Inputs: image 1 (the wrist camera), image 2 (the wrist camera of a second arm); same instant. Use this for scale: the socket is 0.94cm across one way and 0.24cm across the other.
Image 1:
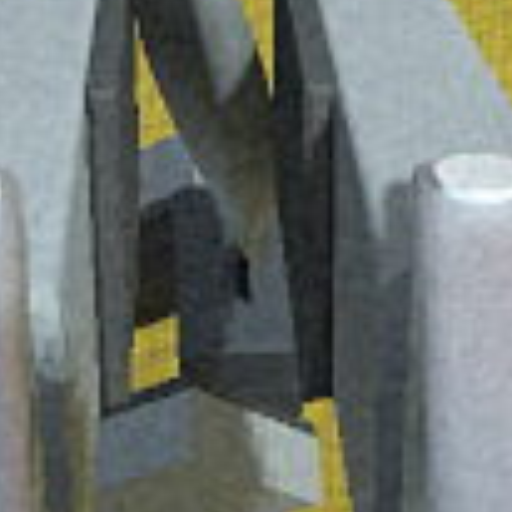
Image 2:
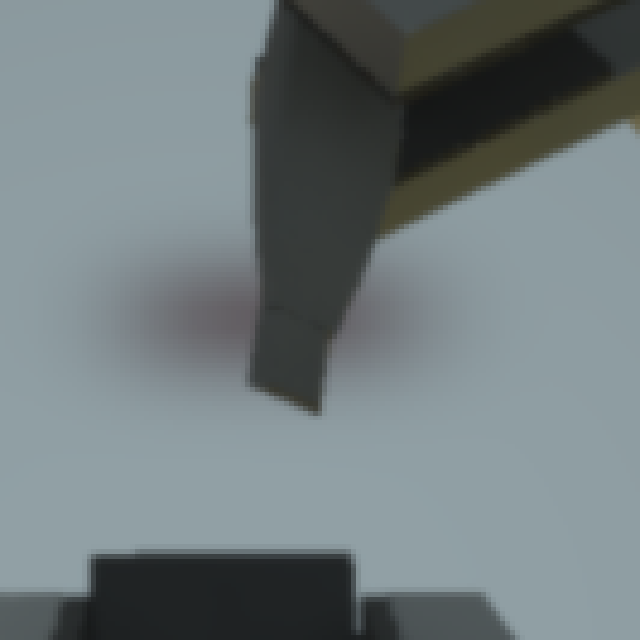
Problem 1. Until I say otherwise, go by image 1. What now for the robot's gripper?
Swing the held fitting's back end 4 degrees right and 10 degrees away from the camera, pivoting on its tip. Turn it 30 degrees clockwise, as seen from its back end. Move the held fitting 6.9 mm away from the camera. Then slide it straight in.
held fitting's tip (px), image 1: [242, 235]
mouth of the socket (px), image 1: [238, 267]
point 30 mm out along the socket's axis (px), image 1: [236, 121]
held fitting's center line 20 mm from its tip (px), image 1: [225, 159]
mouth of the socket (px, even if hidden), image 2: [219, 589]
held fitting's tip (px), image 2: [289, 398]
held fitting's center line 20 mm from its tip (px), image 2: [314, 221]
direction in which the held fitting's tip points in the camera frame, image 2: [-0.14, 0.94, -0.31]
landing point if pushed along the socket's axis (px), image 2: [300, 590]
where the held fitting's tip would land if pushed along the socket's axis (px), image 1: [243, 321]
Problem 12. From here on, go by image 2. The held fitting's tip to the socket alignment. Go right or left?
left
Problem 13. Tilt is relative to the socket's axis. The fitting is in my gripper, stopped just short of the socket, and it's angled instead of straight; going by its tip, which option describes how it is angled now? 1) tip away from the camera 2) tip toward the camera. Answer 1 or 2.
1
